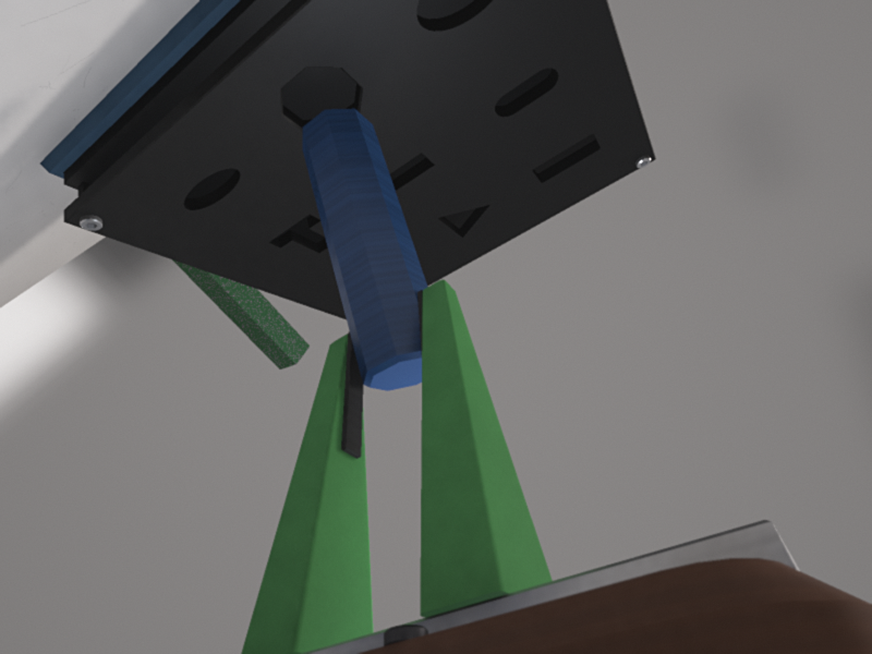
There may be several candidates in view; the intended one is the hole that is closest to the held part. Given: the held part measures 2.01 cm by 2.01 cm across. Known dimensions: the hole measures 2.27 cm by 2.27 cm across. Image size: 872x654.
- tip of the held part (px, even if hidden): (336,134)
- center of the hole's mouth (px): (322,102)
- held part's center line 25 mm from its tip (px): (356,200)
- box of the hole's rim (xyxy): [282, 69, 360, 131]
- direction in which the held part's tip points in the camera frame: [-0.29, -0.87, 0.39]
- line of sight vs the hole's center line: 42°
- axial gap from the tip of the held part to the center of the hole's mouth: 11.8 mm
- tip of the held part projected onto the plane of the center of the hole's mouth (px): (328,105)
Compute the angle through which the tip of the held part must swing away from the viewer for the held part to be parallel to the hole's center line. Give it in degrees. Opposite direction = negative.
-1
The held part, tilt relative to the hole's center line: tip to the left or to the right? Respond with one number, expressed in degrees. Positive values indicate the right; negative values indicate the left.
-1
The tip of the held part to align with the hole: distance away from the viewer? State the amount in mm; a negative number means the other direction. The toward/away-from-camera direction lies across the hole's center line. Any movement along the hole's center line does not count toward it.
-1.5
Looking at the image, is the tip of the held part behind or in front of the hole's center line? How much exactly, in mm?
behind, 1.5 mm
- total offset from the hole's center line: 2.3 mm
